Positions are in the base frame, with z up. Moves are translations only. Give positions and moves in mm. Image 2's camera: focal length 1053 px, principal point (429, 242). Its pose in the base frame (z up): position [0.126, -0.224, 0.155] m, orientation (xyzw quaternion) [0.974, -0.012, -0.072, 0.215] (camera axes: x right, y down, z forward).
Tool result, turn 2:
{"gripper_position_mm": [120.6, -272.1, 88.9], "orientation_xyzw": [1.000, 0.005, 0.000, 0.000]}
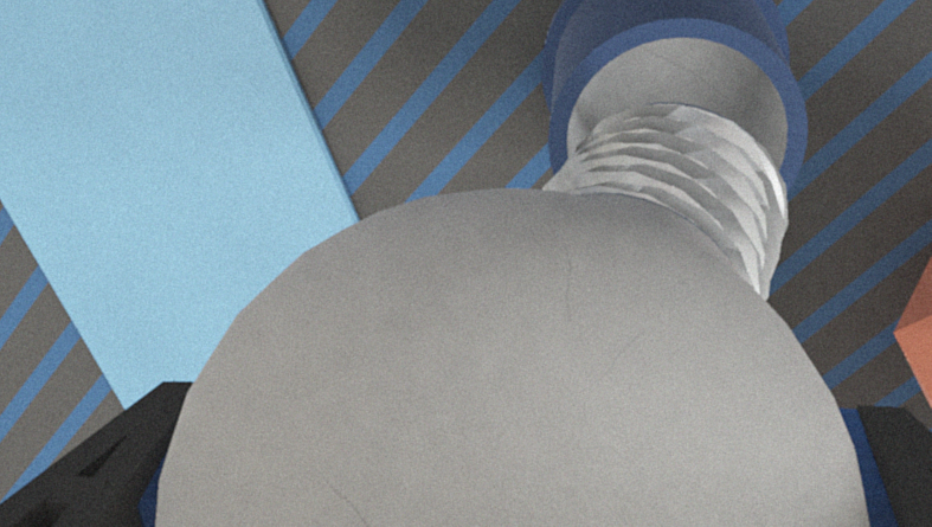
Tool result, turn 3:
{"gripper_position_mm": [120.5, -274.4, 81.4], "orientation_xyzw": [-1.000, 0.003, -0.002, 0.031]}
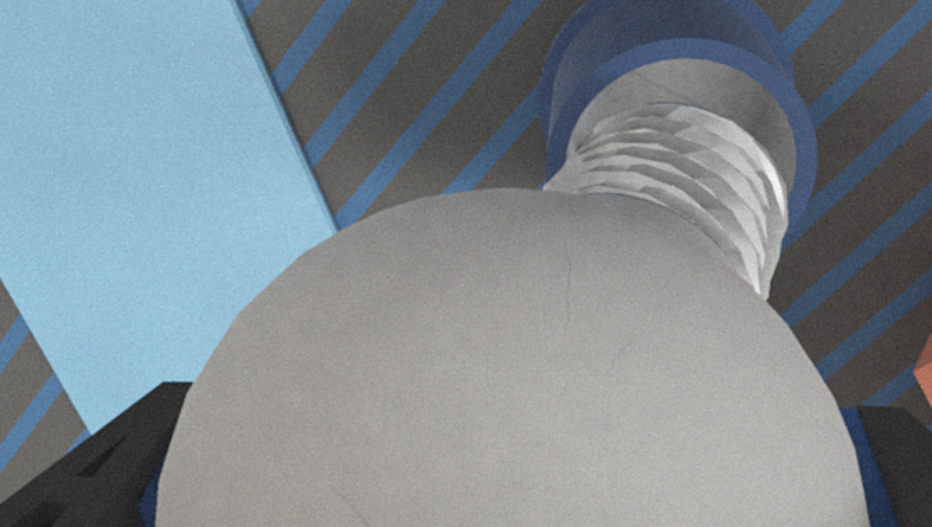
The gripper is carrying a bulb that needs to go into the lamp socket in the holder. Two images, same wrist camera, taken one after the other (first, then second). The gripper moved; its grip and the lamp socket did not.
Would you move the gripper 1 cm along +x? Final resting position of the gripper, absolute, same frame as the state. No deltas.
[130.5, -274.4, 81.4]

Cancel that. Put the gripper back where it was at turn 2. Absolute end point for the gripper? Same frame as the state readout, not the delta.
[120.6, -272.1, 88.9]
